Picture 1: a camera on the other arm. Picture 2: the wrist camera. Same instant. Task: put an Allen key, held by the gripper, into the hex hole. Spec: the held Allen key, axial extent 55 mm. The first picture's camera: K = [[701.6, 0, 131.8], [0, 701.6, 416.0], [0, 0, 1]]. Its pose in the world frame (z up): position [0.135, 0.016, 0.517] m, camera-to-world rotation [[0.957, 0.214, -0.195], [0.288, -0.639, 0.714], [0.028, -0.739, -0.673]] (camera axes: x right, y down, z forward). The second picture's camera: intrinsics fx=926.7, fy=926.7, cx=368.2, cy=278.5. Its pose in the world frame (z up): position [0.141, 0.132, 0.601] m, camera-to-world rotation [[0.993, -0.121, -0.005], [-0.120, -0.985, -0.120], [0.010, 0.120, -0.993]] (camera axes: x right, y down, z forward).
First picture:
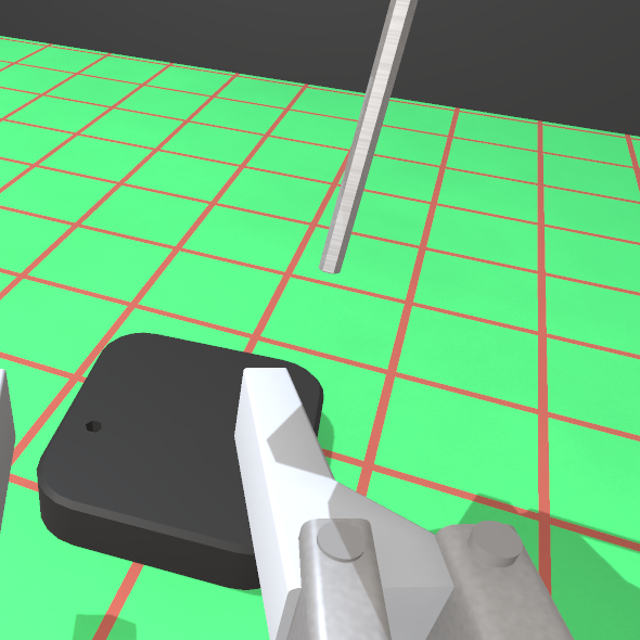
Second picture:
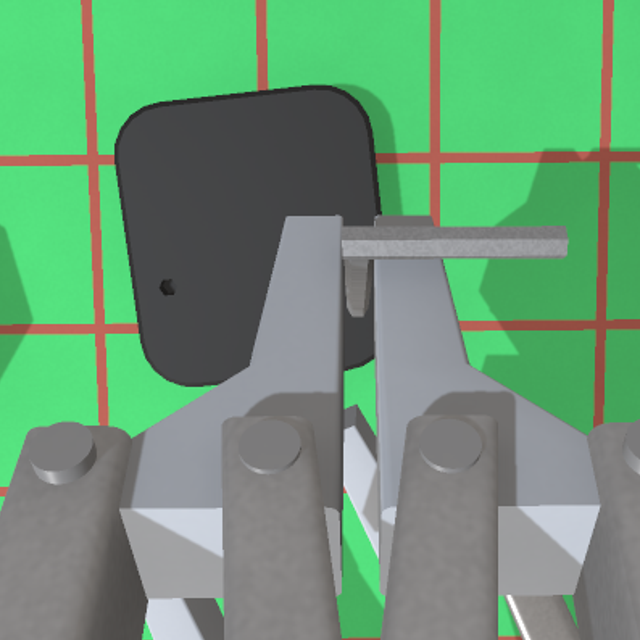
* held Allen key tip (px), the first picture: (328, 271)
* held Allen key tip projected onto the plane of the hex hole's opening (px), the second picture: (358, 274)
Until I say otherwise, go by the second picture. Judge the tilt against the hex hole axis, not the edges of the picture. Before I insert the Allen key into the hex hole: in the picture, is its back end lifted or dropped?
Lifted
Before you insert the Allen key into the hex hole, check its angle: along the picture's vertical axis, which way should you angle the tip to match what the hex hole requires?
Up
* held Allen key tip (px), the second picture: (357, 307)
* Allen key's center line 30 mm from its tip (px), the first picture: (393, 39)
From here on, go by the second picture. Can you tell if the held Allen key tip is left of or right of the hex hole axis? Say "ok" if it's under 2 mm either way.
right
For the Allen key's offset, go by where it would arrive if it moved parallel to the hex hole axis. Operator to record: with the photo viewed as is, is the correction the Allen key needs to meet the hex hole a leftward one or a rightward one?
Leftward
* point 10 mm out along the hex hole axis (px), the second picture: (157, 294)
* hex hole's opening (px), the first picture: (94, 426)
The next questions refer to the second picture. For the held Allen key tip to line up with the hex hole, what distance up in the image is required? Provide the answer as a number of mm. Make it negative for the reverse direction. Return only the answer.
-2.6
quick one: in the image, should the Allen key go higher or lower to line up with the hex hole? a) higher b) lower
b
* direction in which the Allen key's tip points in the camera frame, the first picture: [-0.14, 0.87, 0.47]
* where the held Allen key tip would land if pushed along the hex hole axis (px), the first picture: (278, 476)
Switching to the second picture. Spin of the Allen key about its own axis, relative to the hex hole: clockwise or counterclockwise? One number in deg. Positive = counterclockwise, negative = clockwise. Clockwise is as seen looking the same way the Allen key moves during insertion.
-6
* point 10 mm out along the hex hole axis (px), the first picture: (93, 388)
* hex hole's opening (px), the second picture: (168, 287)
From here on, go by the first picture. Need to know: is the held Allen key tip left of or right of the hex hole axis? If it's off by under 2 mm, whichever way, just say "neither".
right
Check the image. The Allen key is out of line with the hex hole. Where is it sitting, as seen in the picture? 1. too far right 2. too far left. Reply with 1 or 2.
1
